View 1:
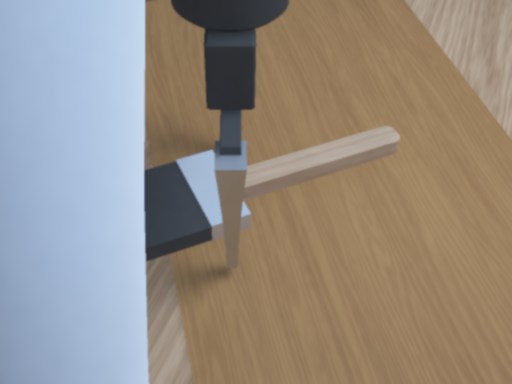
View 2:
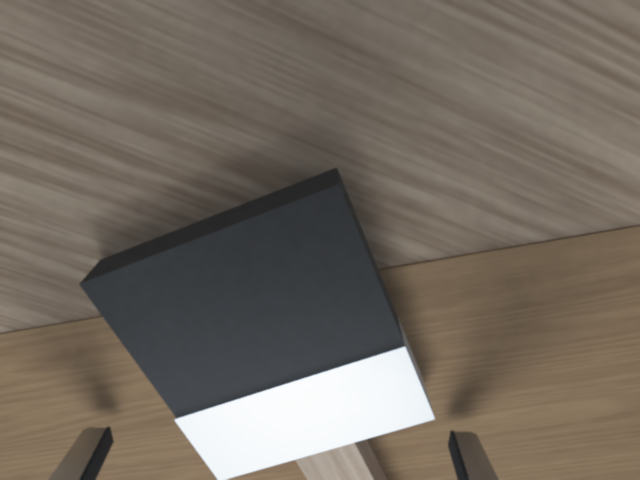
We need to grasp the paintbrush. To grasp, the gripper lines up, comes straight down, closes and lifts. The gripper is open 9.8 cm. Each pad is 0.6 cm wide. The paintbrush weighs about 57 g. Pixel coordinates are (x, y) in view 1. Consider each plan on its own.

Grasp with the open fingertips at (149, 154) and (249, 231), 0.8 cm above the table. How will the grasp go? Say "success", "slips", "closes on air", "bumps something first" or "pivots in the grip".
success

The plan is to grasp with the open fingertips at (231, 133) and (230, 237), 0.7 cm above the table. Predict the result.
It's held firmly, and lifts cleanly.

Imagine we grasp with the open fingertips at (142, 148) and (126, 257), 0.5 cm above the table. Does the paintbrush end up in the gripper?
No.

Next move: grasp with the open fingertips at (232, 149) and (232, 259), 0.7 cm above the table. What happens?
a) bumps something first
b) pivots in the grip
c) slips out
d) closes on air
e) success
e

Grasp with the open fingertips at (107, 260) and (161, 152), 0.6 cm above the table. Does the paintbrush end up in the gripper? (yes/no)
no

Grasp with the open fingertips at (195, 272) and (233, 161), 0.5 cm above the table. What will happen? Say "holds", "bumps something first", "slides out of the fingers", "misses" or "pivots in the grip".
holds

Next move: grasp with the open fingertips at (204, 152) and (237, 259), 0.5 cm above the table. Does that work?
Yes
